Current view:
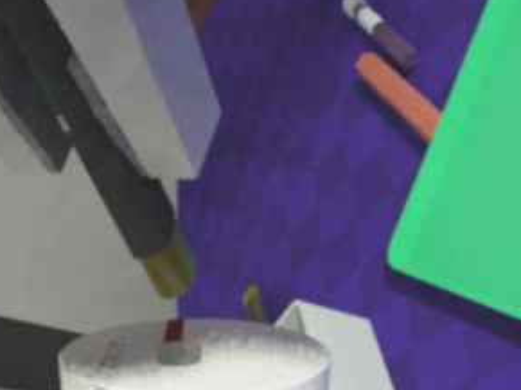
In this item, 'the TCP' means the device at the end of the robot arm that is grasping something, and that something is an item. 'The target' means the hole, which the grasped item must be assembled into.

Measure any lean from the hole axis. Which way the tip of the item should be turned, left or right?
It should be turned to the left.

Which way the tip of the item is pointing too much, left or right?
It points too much to the right.

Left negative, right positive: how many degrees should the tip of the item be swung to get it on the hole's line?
-25°

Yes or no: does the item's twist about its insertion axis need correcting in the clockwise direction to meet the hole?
No

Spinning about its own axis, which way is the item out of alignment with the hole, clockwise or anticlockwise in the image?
It's out clockwise.

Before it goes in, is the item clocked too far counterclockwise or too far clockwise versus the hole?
clockwise

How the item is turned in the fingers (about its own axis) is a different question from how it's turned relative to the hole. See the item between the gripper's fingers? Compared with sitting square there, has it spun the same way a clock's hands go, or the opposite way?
It has spun the opposite way to a clock's hands, by 25°.

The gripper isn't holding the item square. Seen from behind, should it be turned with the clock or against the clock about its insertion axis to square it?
It should be turned with the clock.

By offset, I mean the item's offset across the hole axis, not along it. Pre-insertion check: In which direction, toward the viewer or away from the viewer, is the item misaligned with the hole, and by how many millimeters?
Away from the viewer, 4 mm

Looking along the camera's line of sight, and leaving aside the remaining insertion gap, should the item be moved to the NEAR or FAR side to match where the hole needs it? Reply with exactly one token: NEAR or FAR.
NEAR

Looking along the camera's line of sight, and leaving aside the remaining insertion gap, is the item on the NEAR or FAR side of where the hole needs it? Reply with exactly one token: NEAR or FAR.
FAR

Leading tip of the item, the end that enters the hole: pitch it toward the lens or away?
Toward the lens

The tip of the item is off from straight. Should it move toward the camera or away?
toward
